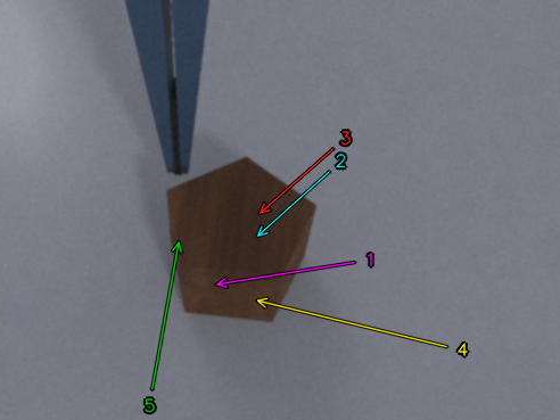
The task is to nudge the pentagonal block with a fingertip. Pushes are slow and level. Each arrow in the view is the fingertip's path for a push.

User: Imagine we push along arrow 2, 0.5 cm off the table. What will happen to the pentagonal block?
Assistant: It slides along with almost no turn.
